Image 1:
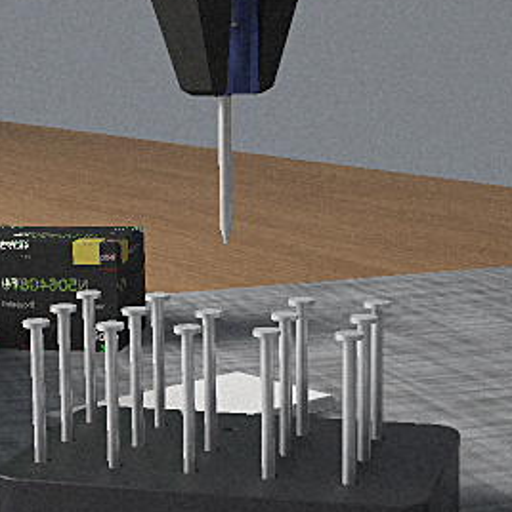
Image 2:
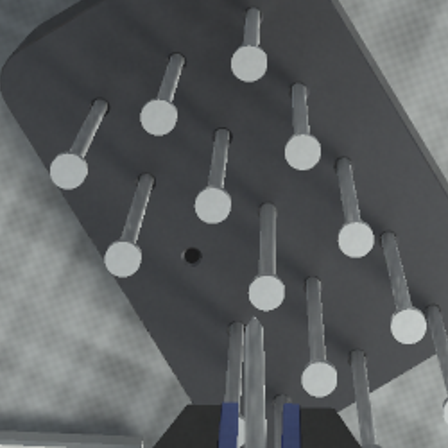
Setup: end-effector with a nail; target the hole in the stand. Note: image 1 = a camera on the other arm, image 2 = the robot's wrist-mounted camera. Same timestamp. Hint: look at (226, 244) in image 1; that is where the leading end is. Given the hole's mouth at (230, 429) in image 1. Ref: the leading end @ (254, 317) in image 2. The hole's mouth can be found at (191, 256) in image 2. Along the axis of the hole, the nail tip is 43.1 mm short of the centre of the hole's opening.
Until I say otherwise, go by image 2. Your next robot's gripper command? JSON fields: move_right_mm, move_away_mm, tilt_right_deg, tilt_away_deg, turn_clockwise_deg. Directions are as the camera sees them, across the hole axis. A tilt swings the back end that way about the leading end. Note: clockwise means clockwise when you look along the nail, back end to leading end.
{"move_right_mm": -10.6, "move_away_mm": 13.0, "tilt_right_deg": -1, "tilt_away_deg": 2, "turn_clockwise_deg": 0}
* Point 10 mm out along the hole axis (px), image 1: (229, 384)
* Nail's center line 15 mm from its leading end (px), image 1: (225, 170)
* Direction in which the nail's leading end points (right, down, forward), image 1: [0.03, 0.97, 0.23]
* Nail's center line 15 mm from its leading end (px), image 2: (254, 376)
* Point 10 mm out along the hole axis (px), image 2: (187, 284)
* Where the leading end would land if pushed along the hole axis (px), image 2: (258, 191)
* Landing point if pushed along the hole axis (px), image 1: (229, 450)
